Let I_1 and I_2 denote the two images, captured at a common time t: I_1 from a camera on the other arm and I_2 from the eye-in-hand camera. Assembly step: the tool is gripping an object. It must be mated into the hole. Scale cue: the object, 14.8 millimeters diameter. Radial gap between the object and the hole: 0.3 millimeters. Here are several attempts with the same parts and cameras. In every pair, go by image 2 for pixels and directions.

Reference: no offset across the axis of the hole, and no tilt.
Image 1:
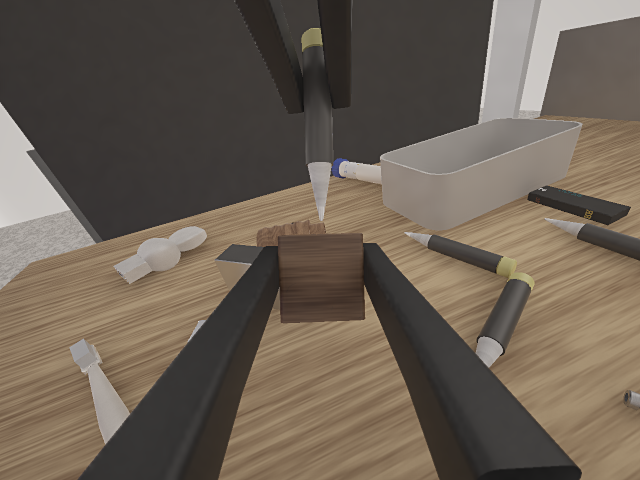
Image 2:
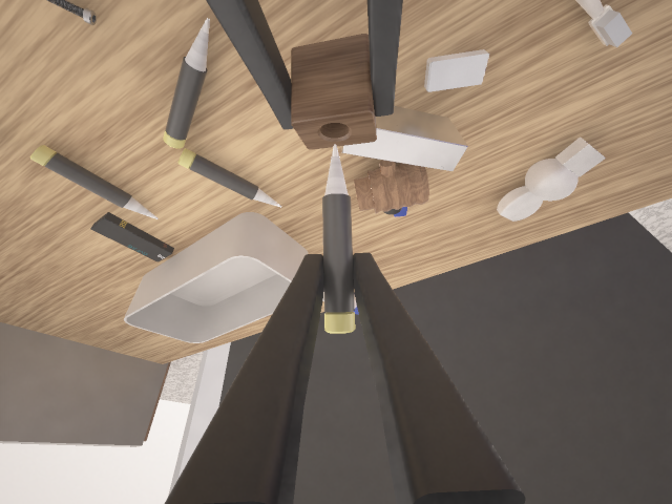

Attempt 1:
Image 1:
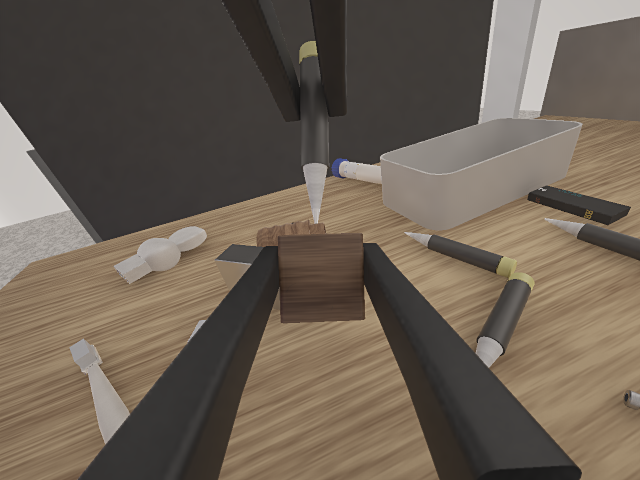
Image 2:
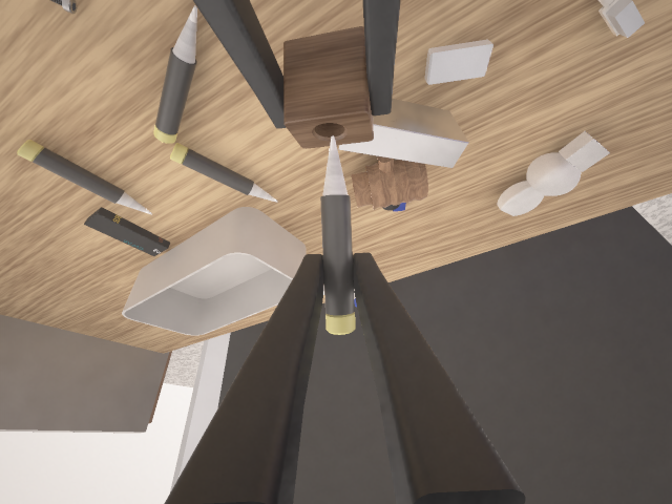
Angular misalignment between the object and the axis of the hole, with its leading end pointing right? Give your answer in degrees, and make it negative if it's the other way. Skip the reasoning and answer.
-1.0

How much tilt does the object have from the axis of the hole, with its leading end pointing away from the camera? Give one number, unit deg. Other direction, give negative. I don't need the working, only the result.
-7.3

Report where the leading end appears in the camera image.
(332, 136)

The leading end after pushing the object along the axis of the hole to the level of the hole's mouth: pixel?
(332, 126)

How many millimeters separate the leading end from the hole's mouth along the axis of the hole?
5.4 mm

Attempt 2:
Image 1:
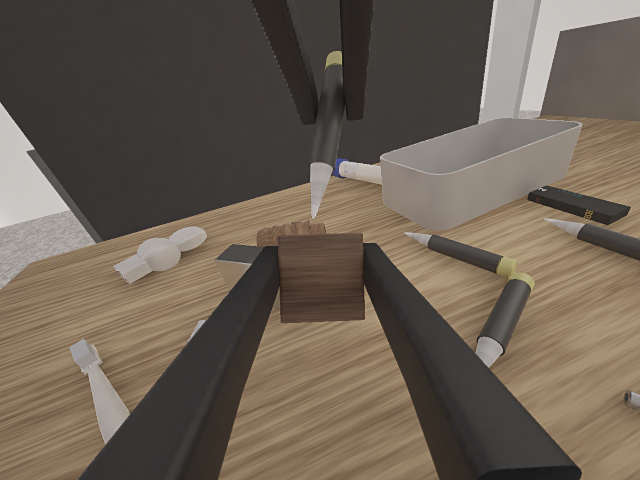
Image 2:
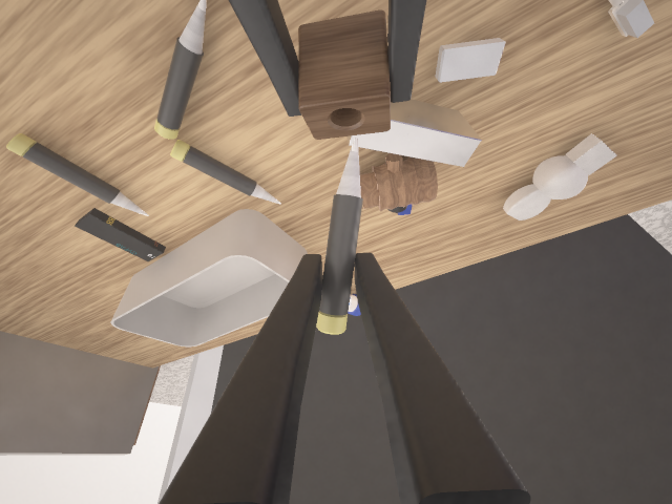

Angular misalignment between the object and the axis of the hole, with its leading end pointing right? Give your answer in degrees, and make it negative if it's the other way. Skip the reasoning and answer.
9.7

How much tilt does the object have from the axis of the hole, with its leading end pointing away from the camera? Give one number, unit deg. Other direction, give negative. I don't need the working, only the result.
-9.6

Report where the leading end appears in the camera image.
(356, 137)

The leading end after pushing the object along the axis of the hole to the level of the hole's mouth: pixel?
(355, 122)

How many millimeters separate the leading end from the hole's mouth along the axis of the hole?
8.3 mm

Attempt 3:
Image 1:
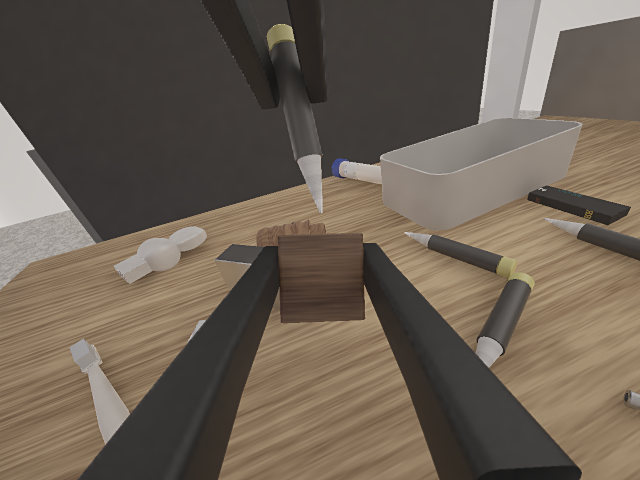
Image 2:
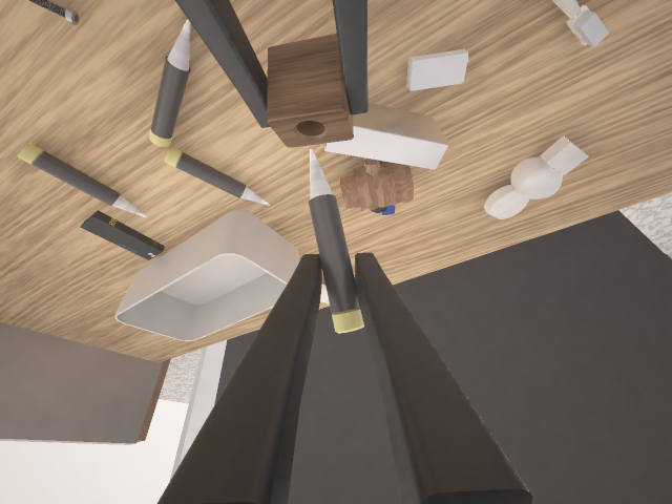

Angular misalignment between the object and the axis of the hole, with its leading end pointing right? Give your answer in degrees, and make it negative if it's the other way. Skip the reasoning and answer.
-10.6

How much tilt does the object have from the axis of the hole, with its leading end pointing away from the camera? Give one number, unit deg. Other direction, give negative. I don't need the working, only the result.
3.2

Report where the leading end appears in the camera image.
(311, 149)

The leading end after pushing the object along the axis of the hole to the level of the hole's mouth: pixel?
(310, 130)

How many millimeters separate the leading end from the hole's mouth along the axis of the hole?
10.9 mm

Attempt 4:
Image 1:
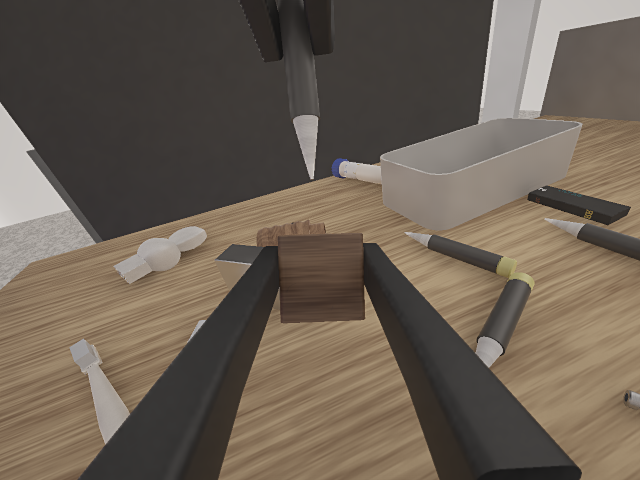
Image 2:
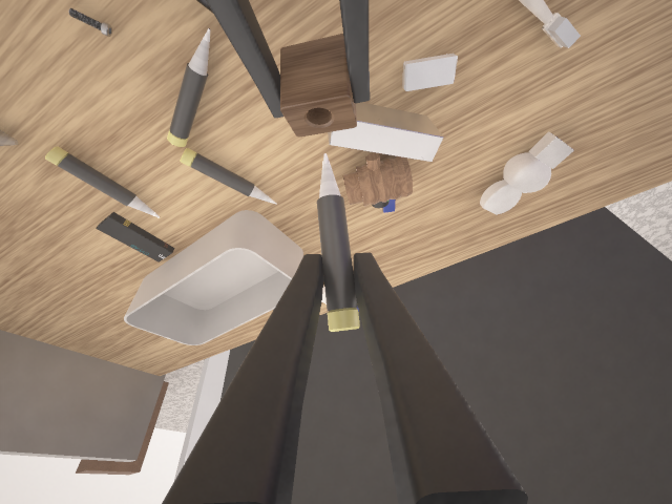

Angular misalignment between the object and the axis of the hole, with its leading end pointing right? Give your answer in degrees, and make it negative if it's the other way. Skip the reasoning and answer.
-3.4

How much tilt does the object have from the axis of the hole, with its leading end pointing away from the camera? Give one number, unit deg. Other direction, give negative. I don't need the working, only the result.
4.3

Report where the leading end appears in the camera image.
(325, 154)

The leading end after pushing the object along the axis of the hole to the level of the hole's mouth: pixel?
(323, 111)

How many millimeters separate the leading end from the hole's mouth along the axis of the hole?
27.9 mm

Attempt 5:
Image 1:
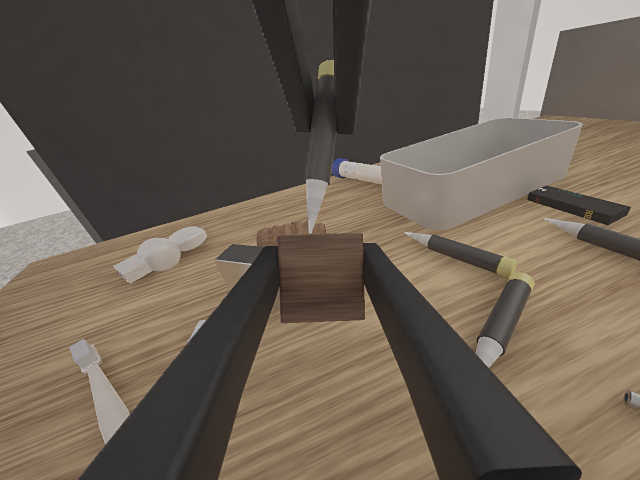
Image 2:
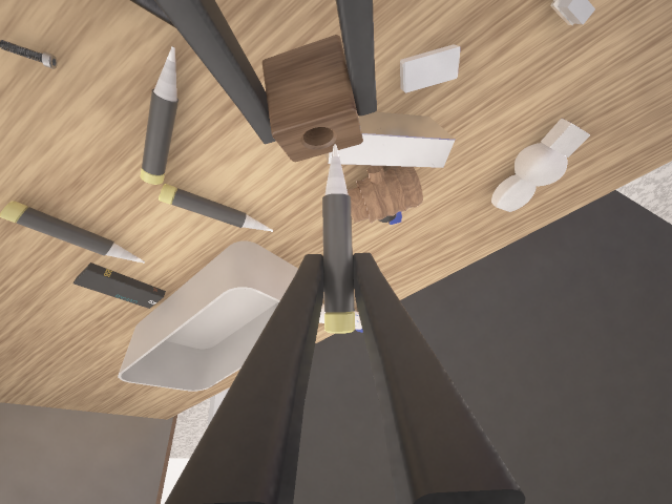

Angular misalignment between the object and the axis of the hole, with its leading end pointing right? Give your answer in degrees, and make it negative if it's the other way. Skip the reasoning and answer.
8.7

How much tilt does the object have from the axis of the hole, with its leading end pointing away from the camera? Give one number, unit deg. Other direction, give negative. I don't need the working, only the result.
-4.1

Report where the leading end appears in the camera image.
(335, 145)

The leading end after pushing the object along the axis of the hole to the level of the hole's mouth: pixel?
(335, 144)

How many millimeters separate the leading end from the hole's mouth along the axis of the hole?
0.3 mm
